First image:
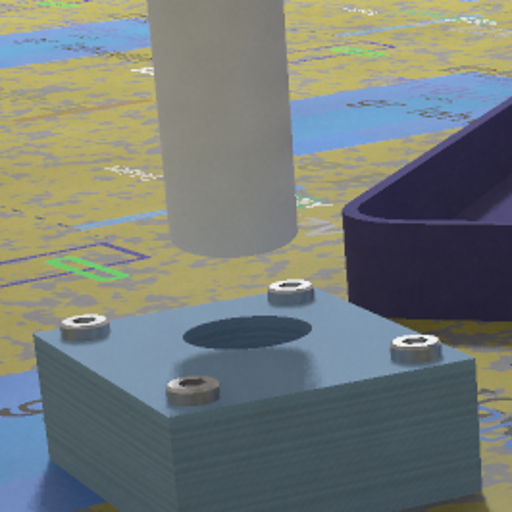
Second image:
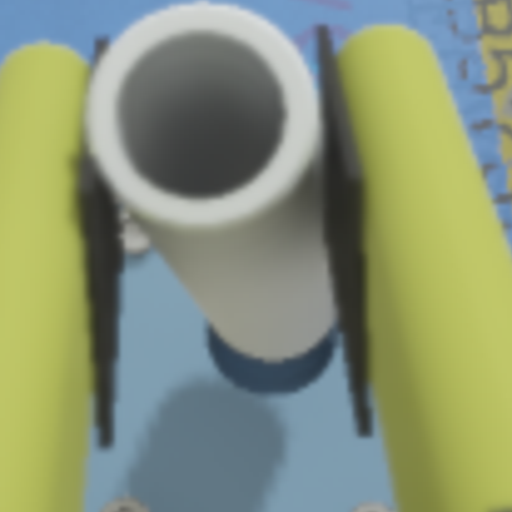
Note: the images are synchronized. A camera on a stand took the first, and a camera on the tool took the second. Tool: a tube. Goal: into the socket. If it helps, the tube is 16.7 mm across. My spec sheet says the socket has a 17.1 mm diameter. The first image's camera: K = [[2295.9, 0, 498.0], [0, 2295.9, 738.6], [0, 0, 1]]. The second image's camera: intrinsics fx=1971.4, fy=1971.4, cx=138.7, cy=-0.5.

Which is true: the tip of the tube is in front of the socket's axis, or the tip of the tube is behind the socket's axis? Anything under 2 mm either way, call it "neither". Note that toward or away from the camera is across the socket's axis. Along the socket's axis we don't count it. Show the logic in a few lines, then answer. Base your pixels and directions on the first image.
The first image: lower end at (233, 232), socket at (247, 332)
The second image: lower end at (272, 290), socket at (271, 329)
Let g be the gap along the axis, d the offset away from the first image's camera, and s the offset to the right in the first image
s ≈ -0.6 mm
In the first image it looks 12.8 mm out along the axis: 0.97 g + 0.25 d = 12.8
In the second image it looks 4.7 mm out along the axis: 0.26 g + 0.9 d - 0.35 s = 4.7
Solving: g = 12.9 mm, d = 1.3 mm
So: neither
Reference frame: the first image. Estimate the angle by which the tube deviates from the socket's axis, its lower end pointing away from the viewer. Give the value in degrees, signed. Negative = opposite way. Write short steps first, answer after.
If it were straight, the tube would be seen about 78° from end-on
It's seen about 68° from end-on
Its top leans 78 - 68 = 10° toward the viewer, so its lower end points away from the viewer
So: 10
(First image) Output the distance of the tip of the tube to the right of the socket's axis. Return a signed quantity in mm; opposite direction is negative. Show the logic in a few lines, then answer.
Lower end at (233, 232), socket at (247, 332)
Gap along the axis ≈ 12.9 mm
Pushed straight in, it lands at (243, 330)
Its miss has a component of 4.3 px to the left
Scale that way ≈ 7.61 px/mm
Offset = 4.3 / 7.61 = 0.6 mm
So: -0.6
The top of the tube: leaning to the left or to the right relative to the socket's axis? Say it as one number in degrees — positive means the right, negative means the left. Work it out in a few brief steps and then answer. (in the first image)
Lower end at (233, 232)
20 mm back along its center line: (221, 80)
If it were straight, that would be at (219, 74)
The difference has a component of 2.1 px to the right
At about 8.0 px/mm, that's 2.1 / 8.0 = 0.3 mm
Its top leans asin(0.3 / 20) = 1° that way, so its lower end points to the left
So: 1
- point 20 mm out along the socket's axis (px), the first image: (233, 179)
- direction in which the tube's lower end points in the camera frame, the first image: [0.01, 0.82, 0.57]
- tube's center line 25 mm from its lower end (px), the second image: (260, 263)
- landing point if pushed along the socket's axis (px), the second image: (271, 319)
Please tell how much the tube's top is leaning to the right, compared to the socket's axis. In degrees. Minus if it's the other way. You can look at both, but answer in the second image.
-3
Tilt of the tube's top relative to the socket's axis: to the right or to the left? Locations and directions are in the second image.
left
